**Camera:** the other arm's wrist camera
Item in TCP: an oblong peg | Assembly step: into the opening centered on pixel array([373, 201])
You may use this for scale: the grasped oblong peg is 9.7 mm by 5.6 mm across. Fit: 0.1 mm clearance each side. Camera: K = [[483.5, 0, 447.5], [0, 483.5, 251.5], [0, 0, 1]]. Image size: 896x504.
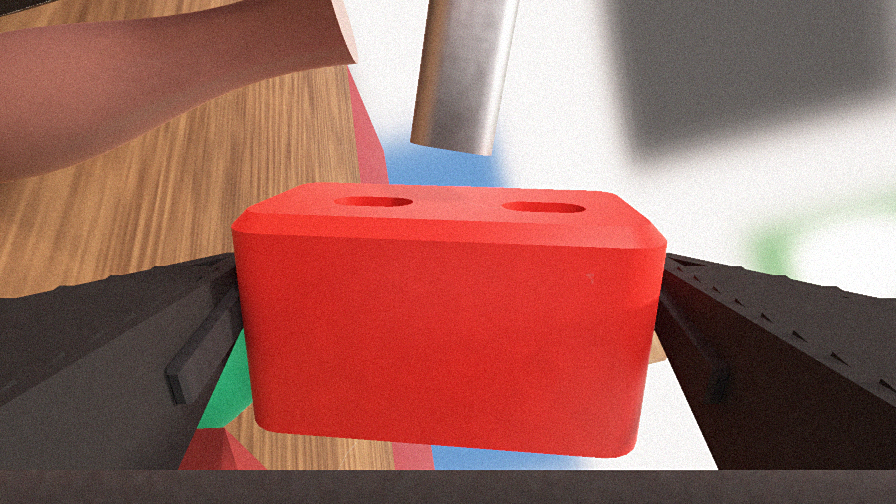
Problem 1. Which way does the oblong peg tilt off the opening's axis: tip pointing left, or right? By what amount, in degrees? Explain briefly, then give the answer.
Tip at [450, 148]
10 mm back along its center line: [465, 58]
If it were straight, that would be at [452, 56]
The difference has a component of 12.9 px right
At about 8.95 px/mm, that's 12.9 / 8.95 = 1.4 mm
Its rear end leans asin(1.4 / 10) = 8° that way, so its tip points left
Final answer: 8° left

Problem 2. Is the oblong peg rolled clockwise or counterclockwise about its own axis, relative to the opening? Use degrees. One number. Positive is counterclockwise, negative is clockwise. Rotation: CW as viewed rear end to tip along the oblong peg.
8

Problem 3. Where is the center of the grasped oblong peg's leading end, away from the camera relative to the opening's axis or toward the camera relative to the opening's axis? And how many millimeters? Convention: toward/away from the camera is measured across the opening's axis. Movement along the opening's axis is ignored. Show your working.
Tip at [450, 148], opening at [373, 201]
Gap along the axis ≈ 6.7 mm
Pushed straight in, it lands at [450, 204]
Its miss has a component of 3.3 px toward the camera
Scale that way ≈ 1.64 px/mm
Offset = 3.3 / 1.64 = 2.0 mm
Final answer: 2.0 mm toward

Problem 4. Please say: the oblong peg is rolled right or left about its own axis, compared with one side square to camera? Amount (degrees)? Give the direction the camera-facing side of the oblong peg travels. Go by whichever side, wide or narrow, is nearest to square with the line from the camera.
4° right

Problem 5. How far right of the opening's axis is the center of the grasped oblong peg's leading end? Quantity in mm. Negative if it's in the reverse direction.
9.4

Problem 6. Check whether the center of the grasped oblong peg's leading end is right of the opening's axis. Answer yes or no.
yes

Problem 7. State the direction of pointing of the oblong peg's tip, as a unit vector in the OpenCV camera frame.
[-0.16, 0.95, 0.28]
